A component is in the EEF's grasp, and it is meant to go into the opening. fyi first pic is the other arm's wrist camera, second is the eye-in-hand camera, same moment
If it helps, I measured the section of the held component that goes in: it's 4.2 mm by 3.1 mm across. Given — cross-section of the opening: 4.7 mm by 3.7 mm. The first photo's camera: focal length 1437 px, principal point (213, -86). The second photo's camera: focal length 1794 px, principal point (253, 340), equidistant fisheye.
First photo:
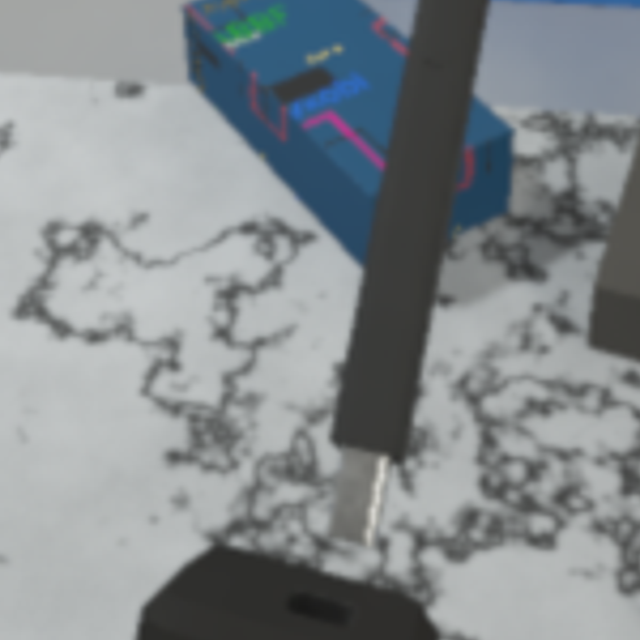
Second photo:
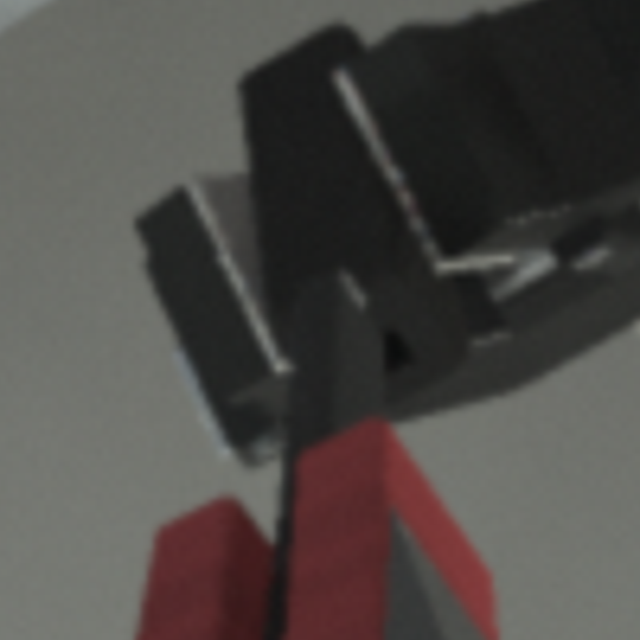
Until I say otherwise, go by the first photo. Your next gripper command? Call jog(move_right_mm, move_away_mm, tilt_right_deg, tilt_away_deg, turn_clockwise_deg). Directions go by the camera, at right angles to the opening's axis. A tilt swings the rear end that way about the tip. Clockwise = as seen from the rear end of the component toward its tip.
jog(-1.1, -9.7, -1, -13, 0)

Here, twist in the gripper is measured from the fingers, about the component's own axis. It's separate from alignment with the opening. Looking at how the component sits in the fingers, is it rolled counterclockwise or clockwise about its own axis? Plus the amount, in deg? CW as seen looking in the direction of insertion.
Can't tell exactly from this view: probably between 21° clockwise and 9° counterclockwise. A closer look or another angle would help.
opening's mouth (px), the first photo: (320, 607)
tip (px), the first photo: (350, 542)
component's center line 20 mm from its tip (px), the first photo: (410, 232)
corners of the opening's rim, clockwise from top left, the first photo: (296, 588), (357, 605), (347, 627), (282, 609)
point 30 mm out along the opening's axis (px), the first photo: (416, 84)
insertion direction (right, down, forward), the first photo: [-0.20, 0.97, -0.16]
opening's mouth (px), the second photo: (390, 351)
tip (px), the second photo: (341, 294)
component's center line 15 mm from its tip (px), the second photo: (339, 372)
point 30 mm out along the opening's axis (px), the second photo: (435, 576)
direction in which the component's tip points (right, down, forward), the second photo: [0.06, -0.46, 0.89]
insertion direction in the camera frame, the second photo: [-0.07, -0.62, 0.78]
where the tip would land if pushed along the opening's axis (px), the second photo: (340, 284)
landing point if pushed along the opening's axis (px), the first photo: (346, 568)
